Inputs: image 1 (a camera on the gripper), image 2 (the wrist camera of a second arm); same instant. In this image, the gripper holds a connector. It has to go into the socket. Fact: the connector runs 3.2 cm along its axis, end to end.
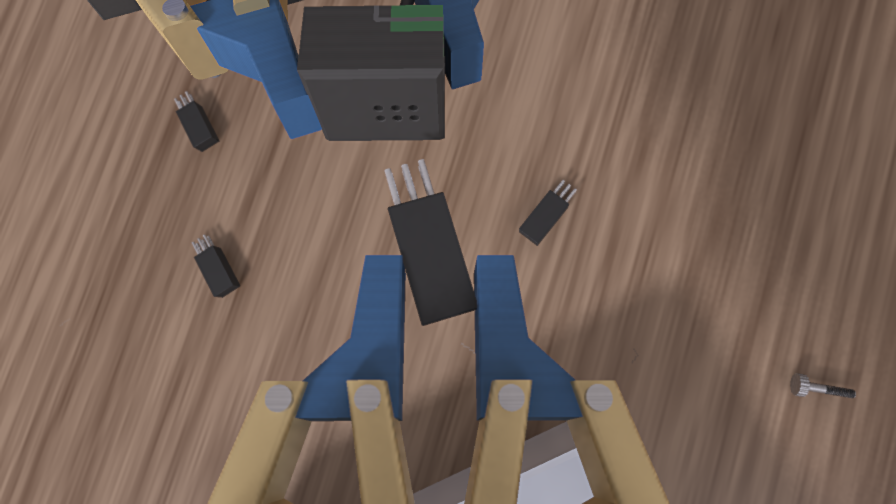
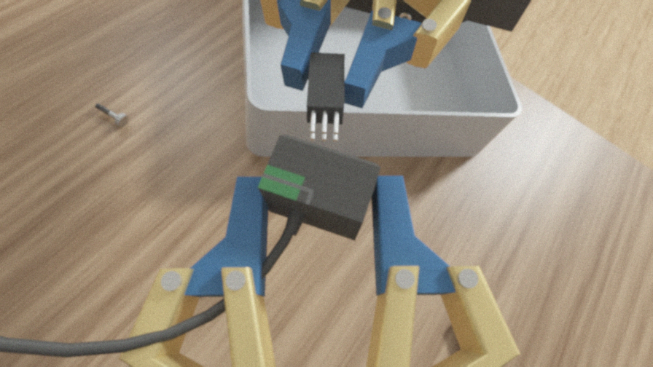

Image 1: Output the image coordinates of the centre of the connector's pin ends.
[404, 167]

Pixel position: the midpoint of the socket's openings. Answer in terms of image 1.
[396, 113]

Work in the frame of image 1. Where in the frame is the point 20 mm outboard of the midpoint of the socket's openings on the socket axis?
[393, 203]

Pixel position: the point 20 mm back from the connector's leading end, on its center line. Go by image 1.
[432, 260]

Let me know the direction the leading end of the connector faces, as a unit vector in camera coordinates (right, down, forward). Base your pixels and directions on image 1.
[-0.29, -0.95, 0.13]

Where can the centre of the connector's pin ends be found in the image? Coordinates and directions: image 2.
[323, 136]

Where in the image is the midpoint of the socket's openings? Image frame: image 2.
[317, 160]

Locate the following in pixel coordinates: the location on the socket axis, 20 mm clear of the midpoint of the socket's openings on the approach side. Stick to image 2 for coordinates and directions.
[339, 101]

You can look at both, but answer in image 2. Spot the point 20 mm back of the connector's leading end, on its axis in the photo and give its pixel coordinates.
[326, 87]

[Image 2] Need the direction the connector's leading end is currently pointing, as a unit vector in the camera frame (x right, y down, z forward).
[-0.03, 0.86, -0.51]

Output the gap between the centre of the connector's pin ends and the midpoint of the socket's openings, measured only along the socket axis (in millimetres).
9.8

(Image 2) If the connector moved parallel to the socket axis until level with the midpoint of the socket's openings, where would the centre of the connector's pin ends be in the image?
[313, 165]

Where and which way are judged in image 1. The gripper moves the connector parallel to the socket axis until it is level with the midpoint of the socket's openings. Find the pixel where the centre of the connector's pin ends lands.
[405, 126]

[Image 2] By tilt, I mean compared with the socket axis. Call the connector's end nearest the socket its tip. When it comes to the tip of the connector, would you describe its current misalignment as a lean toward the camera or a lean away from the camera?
Toward

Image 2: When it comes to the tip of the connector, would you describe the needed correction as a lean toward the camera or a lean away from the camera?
Away

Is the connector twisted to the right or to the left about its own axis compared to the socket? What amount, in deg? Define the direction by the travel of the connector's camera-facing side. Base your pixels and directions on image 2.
1.5° left

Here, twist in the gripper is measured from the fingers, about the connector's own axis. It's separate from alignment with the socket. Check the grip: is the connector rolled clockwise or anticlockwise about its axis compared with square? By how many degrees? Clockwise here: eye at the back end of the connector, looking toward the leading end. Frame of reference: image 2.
1.8° clockwise

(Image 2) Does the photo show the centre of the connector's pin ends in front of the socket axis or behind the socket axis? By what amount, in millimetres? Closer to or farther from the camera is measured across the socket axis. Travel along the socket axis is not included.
4.9 mm behind

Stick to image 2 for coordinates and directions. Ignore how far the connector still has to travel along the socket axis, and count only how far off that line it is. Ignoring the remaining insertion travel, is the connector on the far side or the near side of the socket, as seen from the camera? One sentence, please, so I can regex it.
It is on the far side.

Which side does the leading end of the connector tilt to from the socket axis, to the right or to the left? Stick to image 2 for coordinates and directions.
right

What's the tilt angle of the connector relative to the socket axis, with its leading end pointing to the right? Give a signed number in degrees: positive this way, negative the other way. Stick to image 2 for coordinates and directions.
14.5
